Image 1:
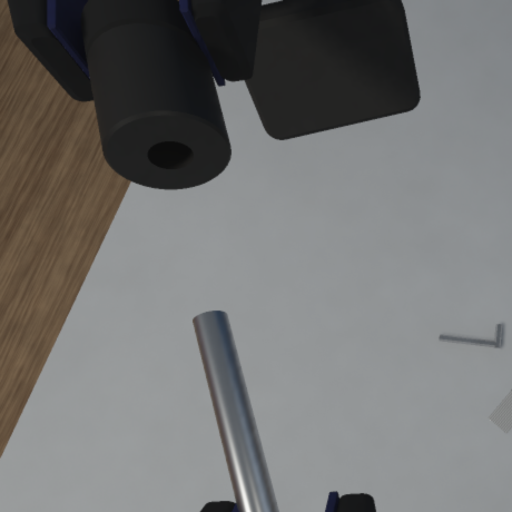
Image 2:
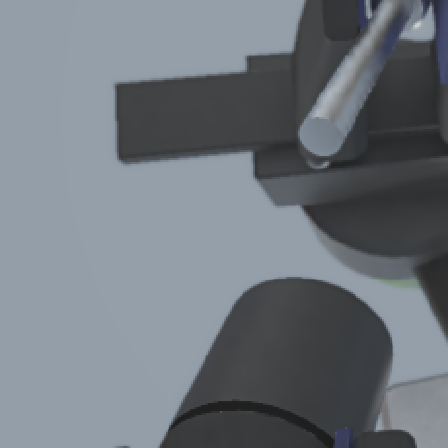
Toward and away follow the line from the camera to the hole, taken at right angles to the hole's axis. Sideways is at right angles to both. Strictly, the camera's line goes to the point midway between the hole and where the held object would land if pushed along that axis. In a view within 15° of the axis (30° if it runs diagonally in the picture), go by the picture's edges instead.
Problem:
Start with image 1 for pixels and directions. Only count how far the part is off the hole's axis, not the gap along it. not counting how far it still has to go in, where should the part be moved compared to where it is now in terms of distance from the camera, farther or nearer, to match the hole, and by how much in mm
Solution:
nearer, 11.1 mm
